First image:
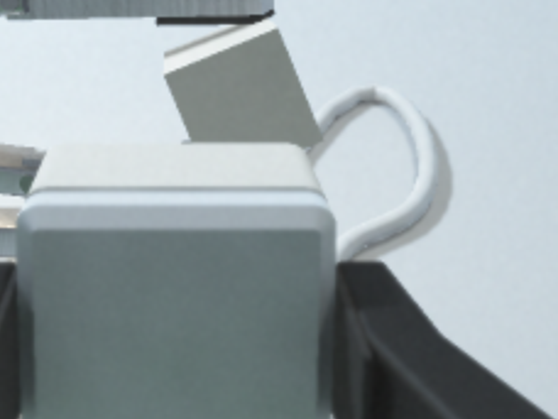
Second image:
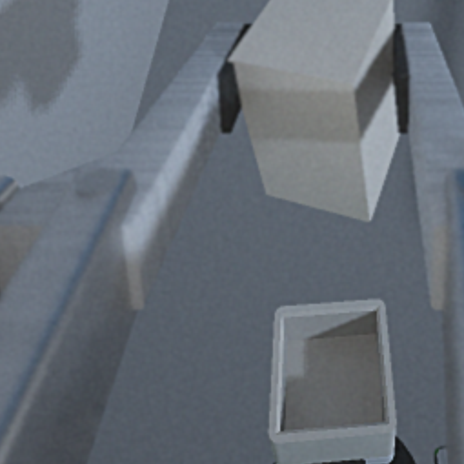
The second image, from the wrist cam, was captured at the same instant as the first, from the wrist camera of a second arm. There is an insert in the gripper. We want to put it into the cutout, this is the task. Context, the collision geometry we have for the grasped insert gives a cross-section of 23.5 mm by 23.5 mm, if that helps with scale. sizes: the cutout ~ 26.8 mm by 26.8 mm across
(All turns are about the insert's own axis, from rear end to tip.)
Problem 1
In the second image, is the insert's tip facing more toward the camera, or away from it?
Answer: away
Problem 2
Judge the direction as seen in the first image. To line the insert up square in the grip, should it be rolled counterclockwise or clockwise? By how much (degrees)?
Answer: clockwise, 18.1°
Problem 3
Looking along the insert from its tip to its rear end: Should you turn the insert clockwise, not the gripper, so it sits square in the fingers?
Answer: yes
